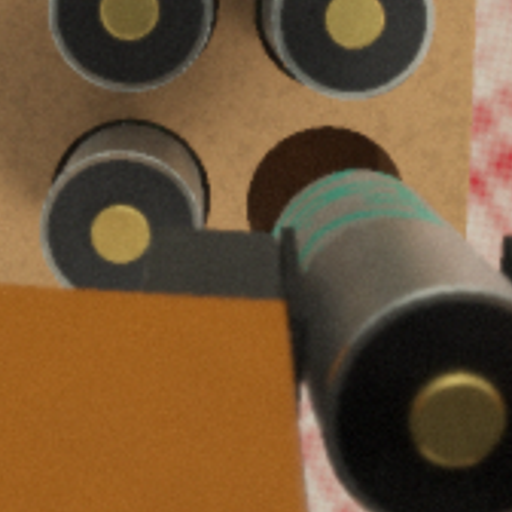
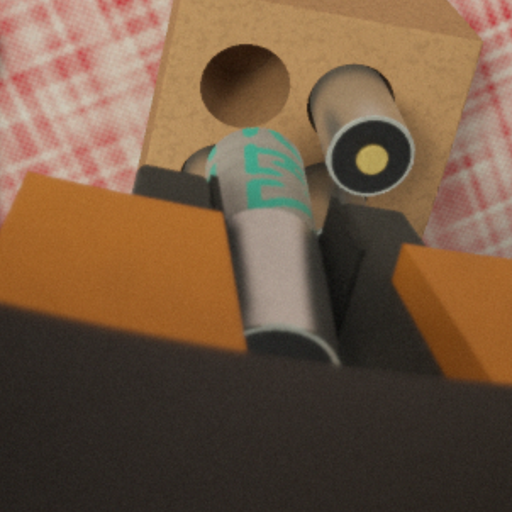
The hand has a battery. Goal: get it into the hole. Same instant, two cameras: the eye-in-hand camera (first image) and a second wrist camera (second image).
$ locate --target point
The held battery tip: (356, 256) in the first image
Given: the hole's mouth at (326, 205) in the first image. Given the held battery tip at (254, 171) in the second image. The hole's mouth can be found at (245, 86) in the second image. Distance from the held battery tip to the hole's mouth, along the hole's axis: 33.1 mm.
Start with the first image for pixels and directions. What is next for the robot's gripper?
It's lined up and straight, so slide it straight in.
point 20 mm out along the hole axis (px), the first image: (342, 236)
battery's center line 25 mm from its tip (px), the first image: (395, 320)
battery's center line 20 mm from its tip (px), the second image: (260, 238)
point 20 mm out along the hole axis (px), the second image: (250, 132)
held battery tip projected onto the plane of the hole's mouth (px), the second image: (244, 89)
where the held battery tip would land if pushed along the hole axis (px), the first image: (326, 200)
